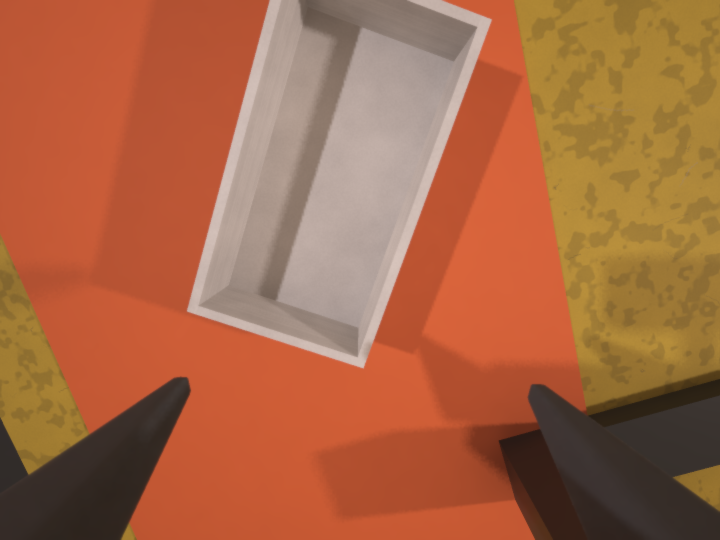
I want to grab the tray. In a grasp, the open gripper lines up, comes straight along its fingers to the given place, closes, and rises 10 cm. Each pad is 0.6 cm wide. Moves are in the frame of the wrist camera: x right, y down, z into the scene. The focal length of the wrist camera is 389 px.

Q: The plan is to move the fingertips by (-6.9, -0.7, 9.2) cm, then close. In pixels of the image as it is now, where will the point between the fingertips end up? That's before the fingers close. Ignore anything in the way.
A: (217, 316)

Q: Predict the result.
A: A finger hits the tray on the way in.

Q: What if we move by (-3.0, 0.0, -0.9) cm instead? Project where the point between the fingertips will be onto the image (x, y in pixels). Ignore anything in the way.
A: (224, 400)

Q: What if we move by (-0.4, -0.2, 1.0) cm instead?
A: (345, 369)

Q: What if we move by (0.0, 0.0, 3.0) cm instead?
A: (359, 359)

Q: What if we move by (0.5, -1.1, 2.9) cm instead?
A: (374, 327)
